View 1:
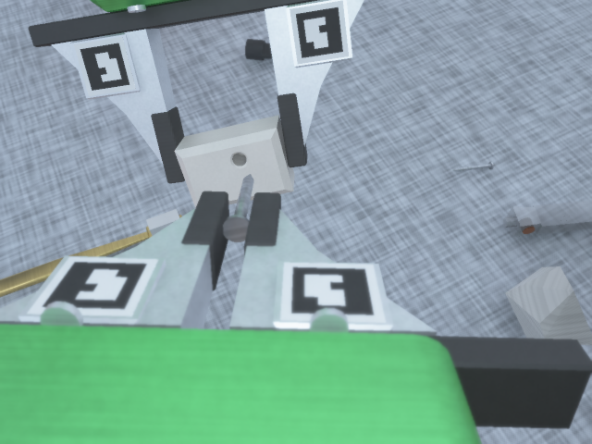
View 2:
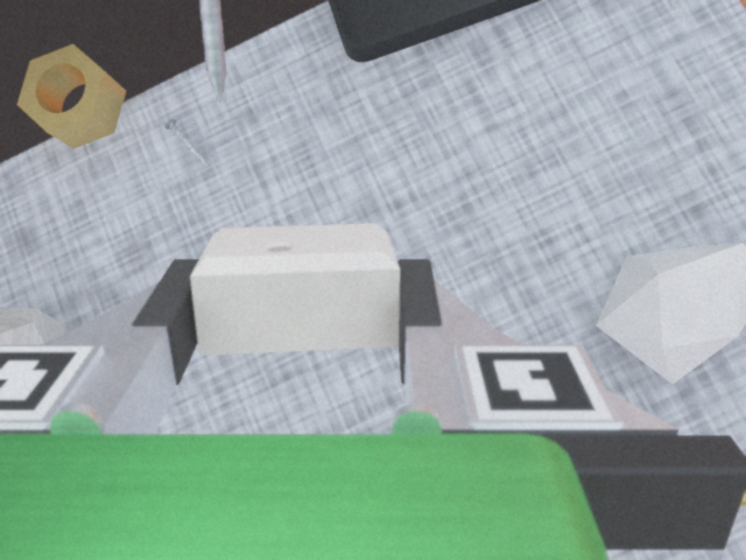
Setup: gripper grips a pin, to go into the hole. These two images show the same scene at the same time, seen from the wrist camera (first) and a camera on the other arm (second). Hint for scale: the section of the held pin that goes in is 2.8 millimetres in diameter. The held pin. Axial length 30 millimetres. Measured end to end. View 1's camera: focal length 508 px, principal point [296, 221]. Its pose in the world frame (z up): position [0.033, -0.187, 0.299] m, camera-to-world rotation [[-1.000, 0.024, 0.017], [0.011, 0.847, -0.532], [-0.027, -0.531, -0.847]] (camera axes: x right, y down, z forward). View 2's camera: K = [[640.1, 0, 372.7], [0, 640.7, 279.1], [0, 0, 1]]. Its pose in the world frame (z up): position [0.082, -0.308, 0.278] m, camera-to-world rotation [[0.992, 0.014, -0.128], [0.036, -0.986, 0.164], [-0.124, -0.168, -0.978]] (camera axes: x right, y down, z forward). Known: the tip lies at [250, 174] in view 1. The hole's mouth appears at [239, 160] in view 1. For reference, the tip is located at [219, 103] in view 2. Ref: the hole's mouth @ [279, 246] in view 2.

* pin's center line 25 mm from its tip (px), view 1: [239, 219]
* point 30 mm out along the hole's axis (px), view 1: [224, 202]
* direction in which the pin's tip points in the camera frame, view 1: [0.01, -0.47, 0.88]
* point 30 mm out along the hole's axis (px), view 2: [266, 54]
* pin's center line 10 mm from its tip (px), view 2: [212, 30]
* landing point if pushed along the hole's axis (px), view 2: [233, 254]
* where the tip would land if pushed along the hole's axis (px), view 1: [258, 144]

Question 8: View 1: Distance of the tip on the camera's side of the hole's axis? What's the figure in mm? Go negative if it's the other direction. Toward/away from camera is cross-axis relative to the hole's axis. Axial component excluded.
6.7
